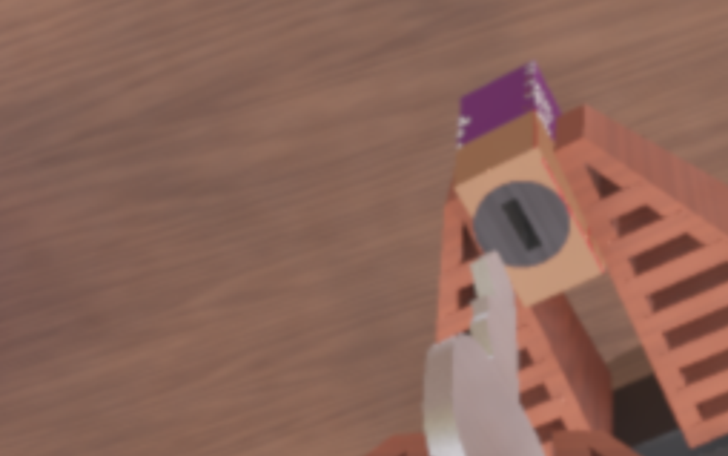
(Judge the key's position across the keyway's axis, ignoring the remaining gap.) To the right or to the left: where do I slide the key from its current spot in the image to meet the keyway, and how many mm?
To the right, 3.9 mm

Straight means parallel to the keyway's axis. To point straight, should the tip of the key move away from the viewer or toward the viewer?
away

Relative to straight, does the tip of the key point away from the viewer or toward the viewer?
toward

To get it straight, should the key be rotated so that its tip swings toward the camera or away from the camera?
Away from the camera

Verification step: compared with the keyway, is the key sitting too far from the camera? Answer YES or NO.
NO

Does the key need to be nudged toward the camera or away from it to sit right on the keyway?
Away from it
